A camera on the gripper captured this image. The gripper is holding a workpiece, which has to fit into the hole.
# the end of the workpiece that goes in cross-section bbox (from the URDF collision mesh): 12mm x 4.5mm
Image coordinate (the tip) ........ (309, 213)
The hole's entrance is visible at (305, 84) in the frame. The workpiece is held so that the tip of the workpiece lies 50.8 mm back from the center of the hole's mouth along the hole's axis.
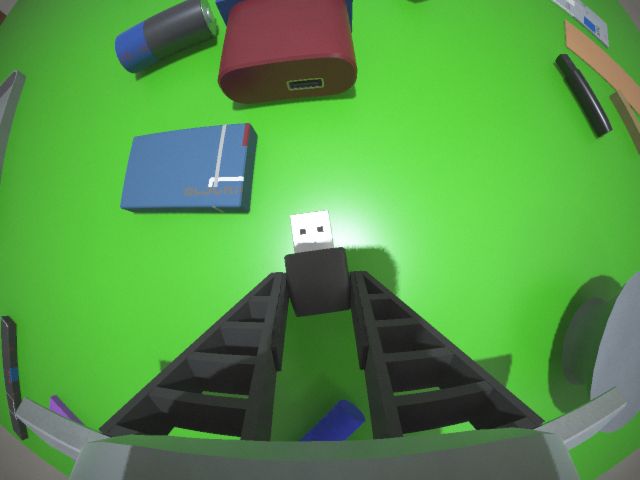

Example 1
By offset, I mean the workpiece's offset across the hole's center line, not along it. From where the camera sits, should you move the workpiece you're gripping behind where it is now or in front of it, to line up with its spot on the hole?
Behind
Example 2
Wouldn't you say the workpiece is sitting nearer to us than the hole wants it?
Yes
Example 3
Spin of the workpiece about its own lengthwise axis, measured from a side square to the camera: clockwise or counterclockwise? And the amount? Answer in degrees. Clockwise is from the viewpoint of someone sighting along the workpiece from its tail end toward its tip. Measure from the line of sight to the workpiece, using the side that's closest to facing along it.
0°
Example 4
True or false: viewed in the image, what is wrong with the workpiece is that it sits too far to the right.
False
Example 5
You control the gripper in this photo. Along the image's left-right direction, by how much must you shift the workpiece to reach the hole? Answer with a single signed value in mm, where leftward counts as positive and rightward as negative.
-0.6 mm
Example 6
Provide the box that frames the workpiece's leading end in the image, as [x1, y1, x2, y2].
[289, 209, 328, 217]
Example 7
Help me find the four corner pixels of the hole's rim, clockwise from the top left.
(288, 82), (321, 78), (322, 86), (290, 89)
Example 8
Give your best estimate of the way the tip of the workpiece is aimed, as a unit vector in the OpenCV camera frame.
[-0.14, -0.98, 0.12]
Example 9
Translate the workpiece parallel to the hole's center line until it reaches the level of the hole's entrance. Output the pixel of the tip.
(303, 81)
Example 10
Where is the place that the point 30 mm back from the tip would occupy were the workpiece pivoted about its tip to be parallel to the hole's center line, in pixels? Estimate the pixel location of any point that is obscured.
(314, 310)
